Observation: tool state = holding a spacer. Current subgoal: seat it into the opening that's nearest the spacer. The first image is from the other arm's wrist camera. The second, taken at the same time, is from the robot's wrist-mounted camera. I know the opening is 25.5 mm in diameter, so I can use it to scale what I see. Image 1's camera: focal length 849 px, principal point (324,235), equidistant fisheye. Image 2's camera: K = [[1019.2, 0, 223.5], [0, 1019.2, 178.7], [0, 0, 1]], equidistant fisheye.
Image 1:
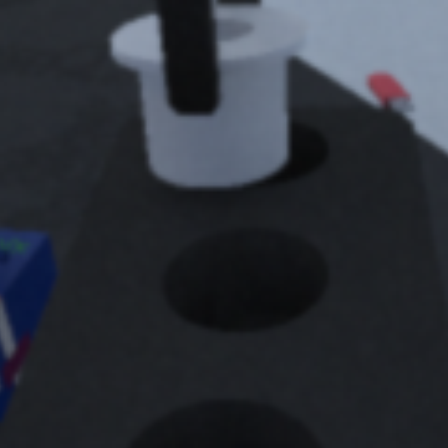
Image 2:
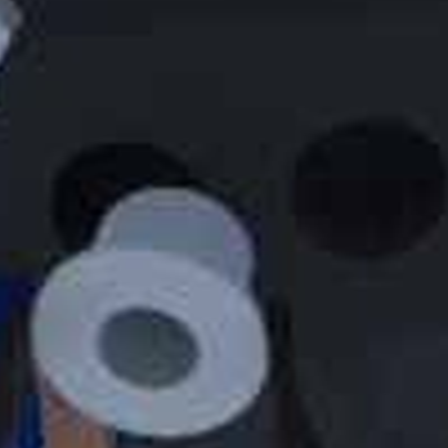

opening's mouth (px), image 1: (261,149)
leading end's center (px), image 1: (218,155)
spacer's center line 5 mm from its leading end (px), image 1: (216,130)
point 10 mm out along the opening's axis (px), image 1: (258,102)
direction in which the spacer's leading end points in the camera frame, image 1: [0.01, 0.86, 0.51]
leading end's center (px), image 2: (173,255)
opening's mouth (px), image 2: (128,212)
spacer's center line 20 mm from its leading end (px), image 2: (152,333)
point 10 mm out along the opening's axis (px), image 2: (121,246)
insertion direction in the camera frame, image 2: [0.02, -0.50, 0.87]
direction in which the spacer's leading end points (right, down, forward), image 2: [0.12, -0.49, 0.86]
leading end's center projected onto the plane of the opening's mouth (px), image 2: (174,246)
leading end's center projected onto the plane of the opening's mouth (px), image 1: (220,168)
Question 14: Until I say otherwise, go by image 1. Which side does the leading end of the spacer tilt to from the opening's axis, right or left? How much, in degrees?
left, 1.1°
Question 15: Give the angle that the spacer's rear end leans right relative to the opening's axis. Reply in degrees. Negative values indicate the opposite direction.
1.1
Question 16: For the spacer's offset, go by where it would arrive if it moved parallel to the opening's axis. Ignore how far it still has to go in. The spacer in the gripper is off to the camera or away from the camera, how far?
To the camera, 5.5 mm.
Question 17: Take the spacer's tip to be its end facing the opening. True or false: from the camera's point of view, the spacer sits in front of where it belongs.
True
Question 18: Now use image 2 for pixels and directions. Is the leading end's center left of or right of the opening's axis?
right
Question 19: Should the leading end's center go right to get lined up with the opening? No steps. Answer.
no
